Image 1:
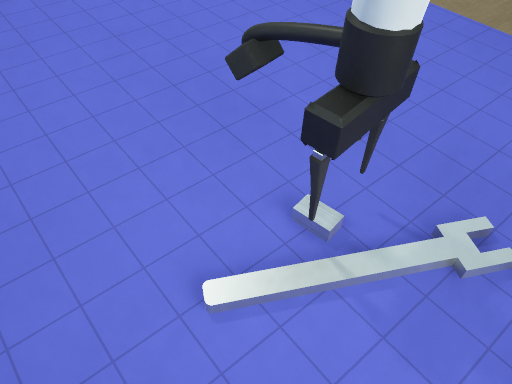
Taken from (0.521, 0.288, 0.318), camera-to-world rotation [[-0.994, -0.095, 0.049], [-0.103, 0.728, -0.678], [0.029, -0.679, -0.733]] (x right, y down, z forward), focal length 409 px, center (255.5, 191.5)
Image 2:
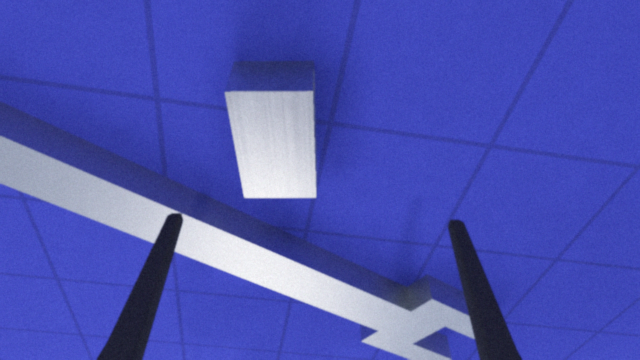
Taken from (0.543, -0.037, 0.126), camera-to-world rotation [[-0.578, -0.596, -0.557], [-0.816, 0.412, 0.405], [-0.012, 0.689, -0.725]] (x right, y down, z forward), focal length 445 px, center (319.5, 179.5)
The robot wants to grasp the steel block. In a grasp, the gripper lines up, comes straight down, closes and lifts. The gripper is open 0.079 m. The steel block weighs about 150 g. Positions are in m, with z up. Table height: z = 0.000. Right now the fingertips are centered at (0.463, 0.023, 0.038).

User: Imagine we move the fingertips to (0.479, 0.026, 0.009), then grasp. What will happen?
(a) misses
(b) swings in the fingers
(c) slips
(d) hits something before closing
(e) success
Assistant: e

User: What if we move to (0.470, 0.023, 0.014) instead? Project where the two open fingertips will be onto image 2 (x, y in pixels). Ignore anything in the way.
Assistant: (183, 149) and (424, 155)

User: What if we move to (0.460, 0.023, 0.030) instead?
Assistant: (195, 202) and (447, 208)

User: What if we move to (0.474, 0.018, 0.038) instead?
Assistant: (162, 189) and (445, 195)

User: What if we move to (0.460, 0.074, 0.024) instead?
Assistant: (101, 242) and (314, 247)

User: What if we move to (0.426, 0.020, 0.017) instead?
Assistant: (272, 225) and (482, 230)

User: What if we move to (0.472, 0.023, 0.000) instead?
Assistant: (187, 119) and (415, 124)

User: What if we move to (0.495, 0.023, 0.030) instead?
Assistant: (100, 127) and (392, 134)

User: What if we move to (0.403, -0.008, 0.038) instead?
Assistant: (375, 278) and (604, 283)
